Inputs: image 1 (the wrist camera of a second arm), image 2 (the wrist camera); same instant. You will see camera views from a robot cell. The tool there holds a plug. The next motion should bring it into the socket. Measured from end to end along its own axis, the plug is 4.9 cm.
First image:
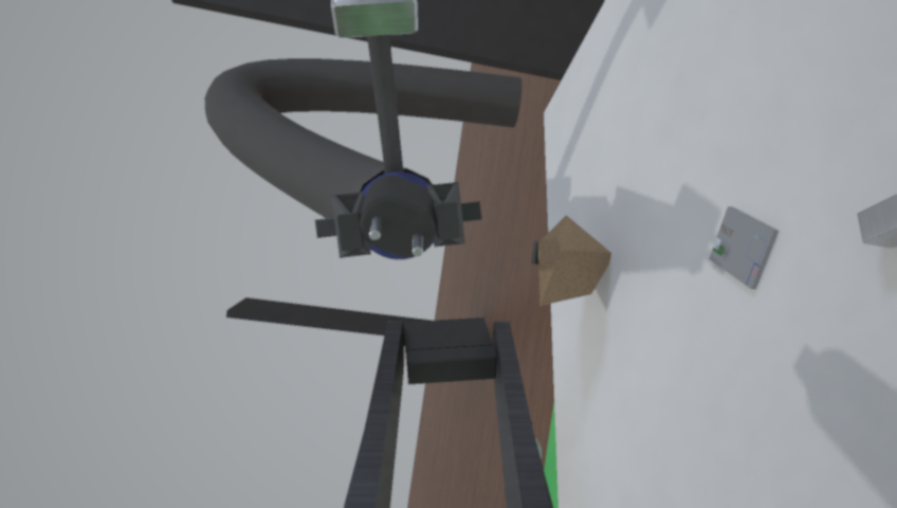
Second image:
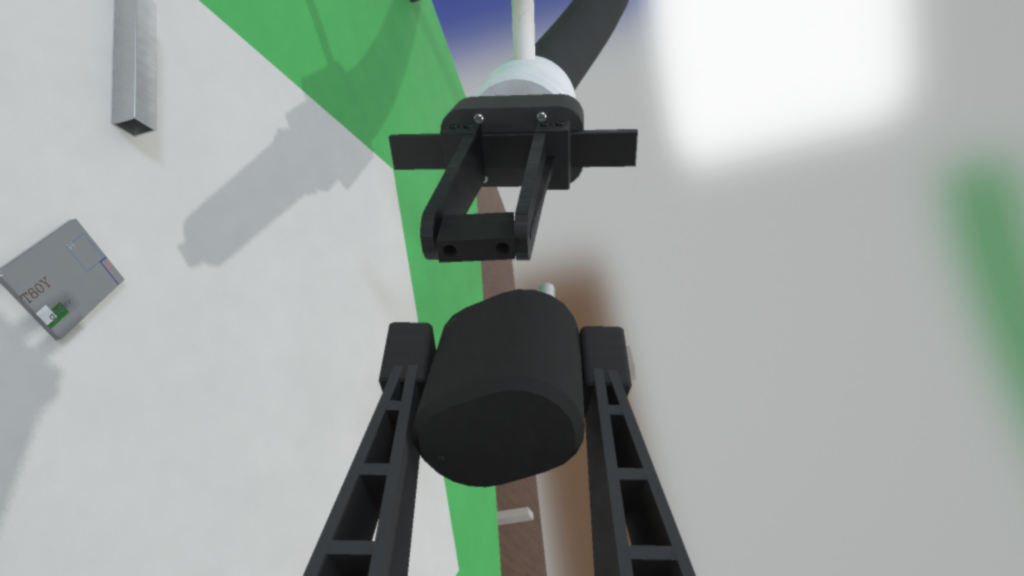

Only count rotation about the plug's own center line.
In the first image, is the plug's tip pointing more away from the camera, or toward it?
toward
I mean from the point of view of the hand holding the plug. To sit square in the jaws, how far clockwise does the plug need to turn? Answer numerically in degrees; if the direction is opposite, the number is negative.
+28
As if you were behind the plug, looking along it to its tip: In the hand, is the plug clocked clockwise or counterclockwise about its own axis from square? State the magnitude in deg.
28° counterclockwise
